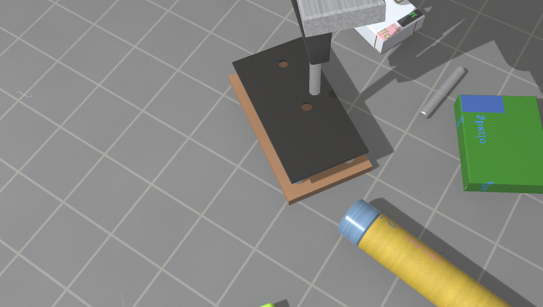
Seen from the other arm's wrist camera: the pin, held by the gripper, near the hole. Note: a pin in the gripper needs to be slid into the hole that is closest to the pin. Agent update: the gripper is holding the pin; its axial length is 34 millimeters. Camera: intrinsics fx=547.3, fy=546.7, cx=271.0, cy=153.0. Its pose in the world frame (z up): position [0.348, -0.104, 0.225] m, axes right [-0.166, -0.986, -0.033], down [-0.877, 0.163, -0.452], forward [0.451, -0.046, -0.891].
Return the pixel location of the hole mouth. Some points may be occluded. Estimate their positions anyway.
(306, 106)

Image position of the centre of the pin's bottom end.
(314, 92)

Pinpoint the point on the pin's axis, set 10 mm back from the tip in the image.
(315, 75)

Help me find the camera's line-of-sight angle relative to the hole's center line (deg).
31.8°

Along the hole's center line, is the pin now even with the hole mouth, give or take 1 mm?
No

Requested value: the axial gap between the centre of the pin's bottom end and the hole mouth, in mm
10.7 mm

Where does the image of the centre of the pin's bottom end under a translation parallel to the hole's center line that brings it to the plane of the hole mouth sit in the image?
(313, 105)

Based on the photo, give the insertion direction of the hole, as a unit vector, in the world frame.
[0.00, 0.00, -1.00]

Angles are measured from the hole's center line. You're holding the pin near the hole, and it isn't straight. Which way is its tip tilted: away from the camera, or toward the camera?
toward

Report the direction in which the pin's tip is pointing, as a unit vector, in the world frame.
[-0.15, 0.01, -0.99]
